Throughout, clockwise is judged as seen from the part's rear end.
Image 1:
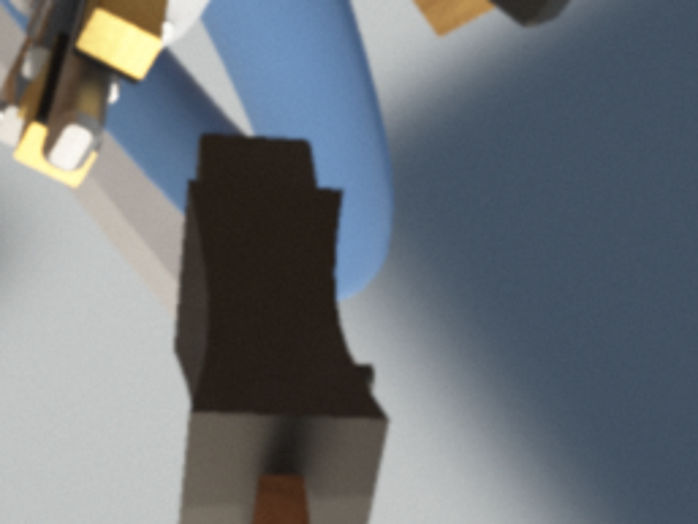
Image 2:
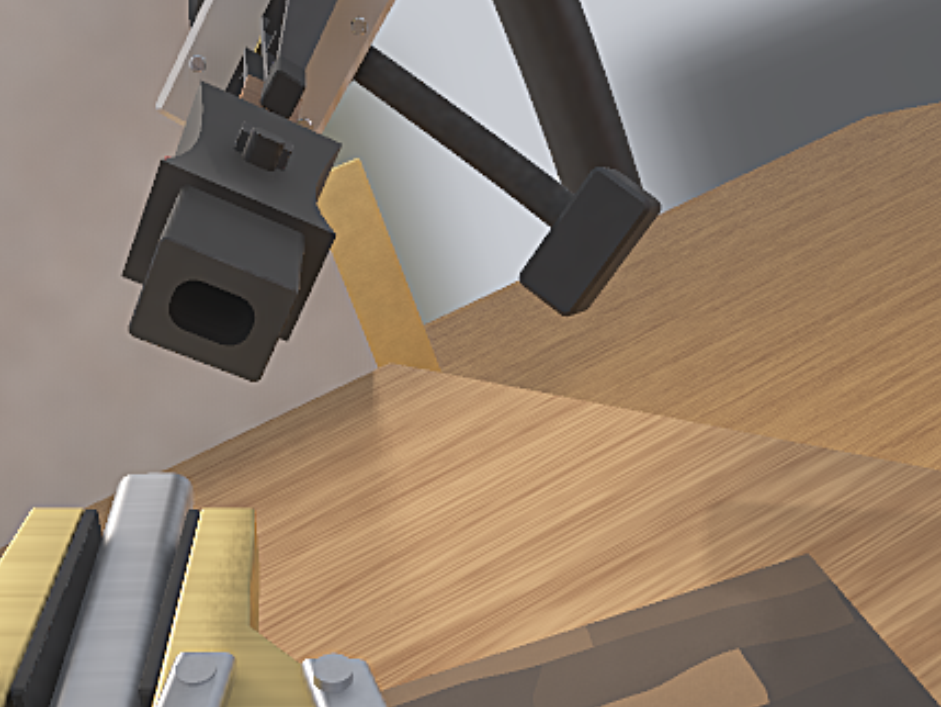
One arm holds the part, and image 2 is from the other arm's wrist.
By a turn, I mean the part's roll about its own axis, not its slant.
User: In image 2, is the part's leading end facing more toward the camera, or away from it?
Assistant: Toward
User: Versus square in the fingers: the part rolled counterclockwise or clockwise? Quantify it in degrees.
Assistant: 6° clockwise
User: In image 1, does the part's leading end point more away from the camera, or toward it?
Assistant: Away
